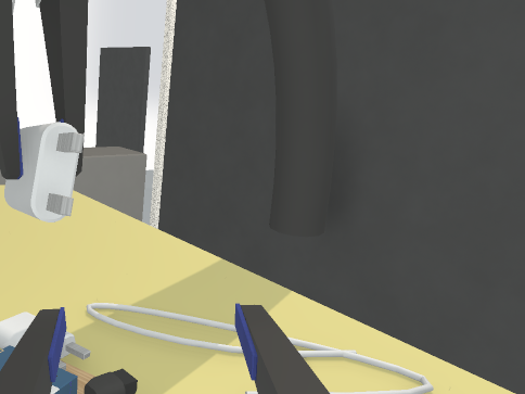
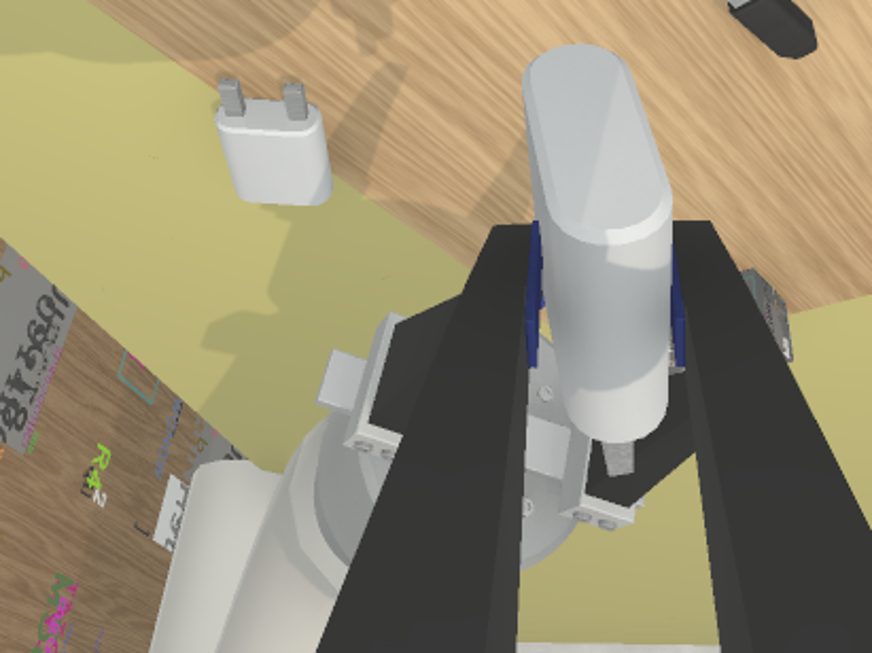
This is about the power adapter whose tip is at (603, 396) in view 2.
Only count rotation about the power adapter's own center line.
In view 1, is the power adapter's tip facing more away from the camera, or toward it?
toward

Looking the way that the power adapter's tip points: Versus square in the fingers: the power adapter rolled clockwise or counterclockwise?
counterclockwise

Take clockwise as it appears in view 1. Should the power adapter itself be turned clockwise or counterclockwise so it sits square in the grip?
counterclockwise

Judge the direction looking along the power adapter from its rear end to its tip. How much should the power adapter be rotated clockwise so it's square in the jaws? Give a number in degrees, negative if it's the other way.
10
